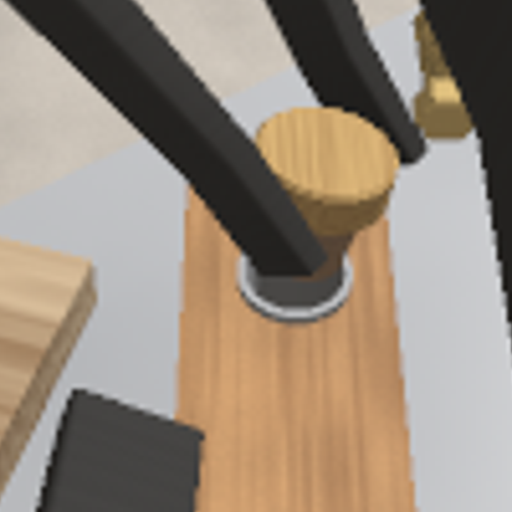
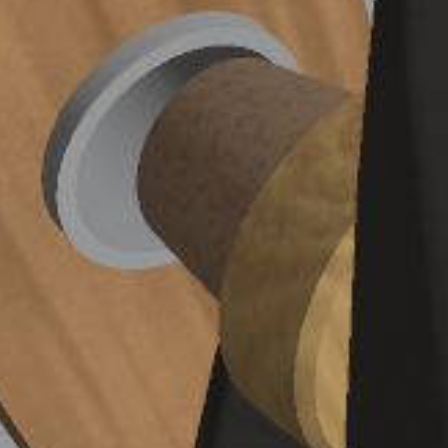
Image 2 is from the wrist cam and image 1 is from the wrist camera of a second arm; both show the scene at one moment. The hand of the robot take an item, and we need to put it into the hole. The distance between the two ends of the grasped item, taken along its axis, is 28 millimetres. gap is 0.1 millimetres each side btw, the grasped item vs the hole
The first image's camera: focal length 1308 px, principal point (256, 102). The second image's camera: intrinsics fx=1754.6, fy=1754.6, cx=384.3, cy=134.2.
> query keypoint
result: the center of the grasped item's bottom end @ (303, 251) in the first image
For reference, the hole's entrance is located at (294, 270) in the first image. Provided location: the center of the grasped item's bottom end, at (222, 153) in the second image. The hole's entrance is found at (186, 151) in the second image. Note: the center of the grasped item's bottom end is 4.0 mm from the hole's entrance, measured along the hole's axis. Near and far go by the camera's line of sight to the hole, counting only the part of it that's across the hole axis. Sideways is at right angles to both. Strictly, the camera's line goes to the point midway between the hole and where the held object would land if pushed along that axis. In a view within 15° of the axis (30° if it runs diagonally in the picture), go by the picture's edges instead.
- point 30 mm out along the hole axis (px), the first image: (300, 172)
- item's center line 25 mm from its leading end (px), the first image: (324, 160)
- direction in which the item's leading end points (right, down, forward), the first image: [-0.15, 0.79, 0.60]
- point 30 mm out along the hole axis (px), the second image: (397, 373)
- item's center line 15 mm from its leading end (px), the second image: (340, 231)
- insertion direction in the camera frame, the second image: [-0.59, -0.54, 0.60]
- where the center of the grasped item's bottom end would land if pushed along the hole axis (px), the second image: (196, 127)
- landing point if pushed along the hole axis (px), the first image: (302, 263)
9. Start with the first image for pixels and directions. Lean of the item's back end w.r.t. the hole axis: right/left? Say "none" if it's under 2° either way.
right
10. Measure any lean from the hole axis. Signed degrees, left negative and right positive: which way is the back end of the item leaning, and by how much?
+7°
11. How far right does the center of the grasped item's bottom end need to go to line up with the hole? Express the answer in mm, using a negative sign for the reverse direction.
-1.5
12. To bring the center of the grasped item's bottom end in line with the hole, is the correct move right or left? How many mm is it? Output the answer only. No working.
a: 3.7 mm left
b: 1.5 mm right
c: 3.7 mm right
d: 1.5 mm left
d
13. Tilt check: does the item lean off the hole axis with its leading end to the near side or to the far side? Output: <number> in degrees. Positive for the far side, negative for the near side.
-7
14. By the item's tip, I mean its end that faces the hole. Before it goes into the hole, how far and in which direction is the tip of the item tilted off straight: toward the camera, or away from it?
7° toward the camera
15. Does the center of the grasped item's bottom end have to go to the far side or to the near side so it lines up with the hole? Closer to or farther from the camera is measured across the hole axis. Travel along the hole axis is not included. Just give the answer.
near side
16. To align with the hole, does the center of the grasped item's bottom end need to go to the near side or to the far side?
near side
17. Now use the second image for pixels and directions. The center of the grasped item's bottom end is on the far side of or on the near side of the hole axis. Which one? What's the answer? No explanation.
near side
